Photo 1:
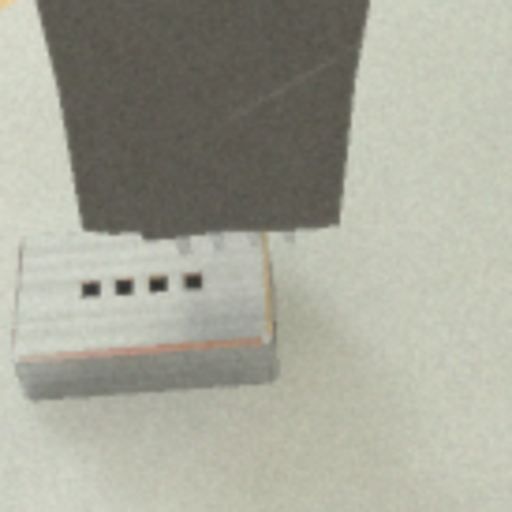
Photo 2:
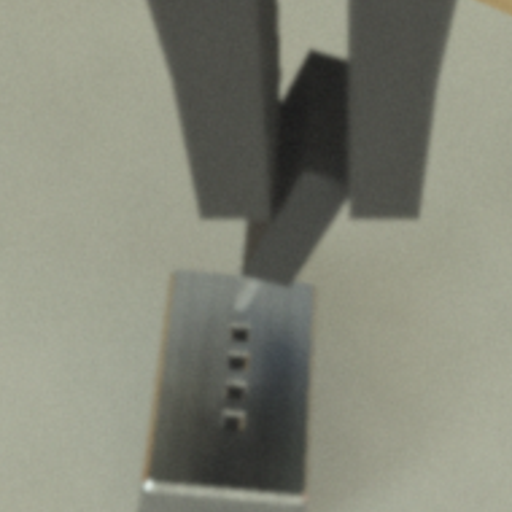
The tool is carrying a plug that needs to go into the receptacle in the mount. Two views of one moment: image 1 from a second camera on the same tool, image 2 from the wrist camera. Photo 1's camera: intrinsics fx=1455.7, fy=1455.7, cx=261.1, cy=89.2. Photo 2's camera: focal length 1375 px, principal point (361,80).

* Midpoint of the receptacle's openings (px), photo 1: (141,284)
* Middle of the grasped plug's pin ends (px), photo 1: (238,244)
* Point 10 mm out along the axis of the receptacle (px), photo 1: (120,201)
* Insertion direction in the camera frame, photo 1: [0.08, 0.67, 0.73]
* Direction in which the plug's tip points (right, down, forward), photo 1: [0.15, 0.49, 0.86]
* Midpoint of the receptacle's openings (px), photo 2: (236,375)
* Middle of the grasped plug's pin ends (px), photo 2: (243,262)
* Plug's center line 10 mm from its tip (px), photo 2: (289,186)
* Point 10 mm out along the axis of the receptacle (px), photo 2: (251,289)
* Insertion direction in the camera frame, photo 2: [-0.16, 0.72, 0.67]
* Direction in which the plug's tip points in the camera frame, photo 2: [-0.37, 0.62, 0.69]
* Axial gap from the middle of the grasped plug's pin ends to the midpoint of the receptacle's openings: 4 mm
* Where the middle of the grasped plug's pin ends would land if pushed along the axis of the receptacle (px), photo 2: (239,292)
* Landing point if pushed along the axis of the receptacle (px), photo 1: (242,273)

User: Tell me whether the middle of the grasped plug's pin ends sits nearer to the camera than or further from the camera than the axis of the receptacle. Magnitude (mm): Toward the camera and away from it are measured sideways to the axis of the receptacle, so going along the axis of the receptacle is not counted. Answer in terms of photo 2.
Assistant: 8 mm further

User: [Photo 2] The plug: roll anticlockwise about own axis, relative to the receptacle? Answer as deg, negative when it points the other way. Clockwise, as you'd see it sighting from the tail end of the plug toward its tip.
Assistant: 0.0

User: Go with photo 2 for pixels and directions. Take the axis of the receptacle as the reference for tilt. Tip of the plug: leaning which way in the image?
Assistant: Left

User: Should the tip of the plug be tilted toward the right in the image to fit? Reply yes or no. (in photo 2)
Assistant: yes

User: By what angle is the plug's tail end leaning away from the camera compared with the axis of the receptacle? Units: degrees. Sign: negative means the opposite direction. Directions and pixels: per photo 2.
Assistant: -4.0

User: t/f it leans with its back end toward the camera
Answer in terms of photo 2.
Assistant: true

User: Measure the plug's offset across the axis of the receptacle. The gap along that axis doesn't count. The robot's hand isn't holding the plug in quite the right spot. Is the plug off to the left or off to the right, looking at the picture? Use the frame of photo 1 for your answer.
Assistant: It's off to the right.
